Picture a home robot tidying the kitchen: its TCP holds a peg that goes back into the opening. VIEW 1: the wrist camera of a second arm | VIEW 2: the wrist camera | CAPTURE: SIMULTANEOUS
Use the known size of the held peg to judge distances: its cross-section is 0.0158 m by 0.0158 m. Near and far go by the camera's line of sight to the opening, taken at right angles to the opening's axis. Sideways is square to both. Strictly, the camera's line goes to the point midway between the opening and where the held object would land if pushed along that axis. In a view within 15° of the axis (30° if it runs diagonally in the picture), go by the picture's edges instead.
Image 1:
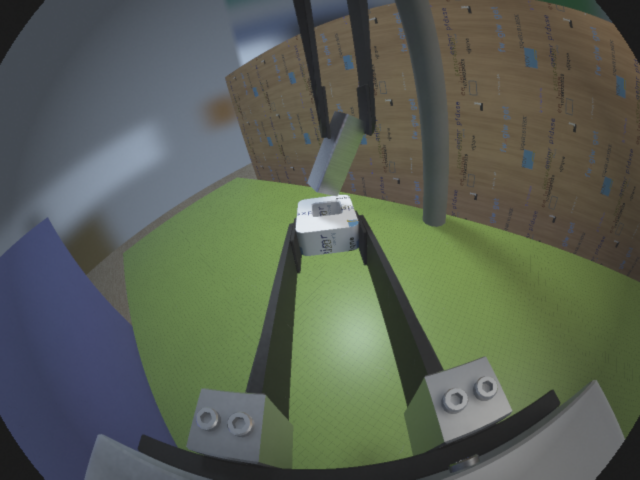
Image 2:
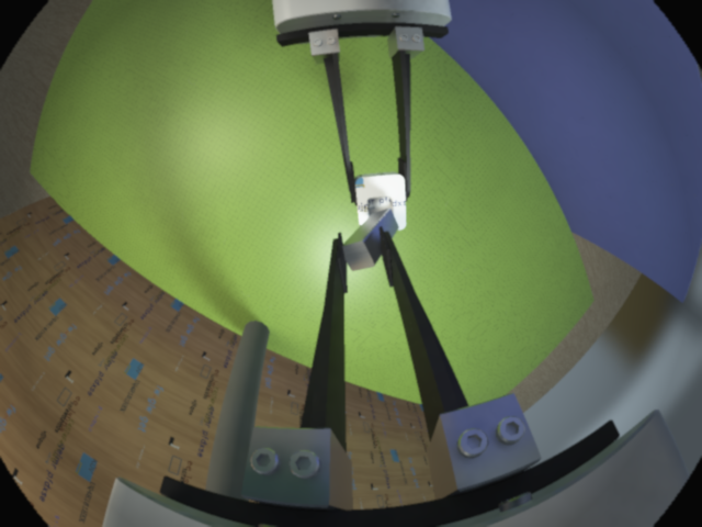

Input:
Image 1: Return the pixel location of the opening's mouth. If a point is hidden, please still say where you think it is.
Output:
(326, 208)
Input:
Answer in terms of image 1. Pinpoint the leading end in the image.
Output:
(322, 189)
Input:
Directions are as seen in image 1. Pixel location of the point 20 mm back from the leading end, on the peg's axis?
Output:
(334, 159)
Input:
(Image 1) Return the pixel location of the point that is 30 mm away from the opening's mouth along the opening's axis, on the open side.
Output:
(320, 160)
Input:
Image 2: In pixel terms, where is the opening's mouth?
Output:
(381, 209)
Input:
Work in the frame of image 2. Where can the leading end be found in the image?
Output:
(385, 221)
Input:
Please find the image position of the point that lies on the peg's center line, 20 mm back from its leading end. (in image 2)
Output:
(374, 234)
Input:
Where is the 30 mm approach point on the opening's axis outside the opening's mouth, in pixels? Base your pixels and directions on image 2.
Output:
(387, 222)
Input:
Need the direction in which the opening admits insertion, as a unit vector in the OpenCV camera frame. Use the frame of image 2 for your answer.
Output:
[-0.03, -0.46, 0.89]
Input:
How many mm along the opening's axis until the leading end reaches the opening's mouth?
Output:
10 mm
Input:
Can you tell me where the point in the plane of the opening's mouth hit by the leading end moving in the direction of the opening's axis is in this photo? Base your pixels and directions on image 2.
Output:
(382, 216)
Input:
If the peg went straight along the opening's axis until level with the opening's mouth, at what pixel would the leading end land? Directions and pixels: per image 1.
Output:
(324, 204)
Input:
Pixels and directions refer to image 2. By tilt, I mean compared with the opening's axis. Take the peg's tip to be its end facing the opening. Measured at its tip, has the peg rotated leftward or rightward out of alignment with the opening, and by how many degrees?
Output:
Rightward, 27°
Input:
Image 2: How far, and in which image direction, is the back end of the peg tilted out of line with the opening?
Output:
27° to the left
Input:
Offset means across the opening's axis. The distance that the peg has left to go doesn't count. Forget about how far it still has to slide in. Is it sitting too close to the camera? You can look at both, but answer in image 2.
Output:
No
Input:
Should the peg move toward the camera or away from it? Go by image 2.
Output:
toward
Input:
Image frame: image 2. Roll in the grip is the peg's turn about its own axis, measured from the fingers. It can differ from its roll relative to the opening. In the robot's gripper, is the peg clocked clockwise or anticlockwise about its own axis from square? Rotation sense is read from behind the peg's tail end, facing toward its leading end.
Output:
anticlockwise
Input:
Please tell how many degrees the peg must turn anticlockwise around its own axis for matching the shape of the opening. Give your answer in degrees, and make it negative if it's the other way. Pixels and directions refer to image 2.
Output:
-21
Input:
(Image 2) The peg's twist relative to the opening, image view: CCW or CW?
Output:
CCW
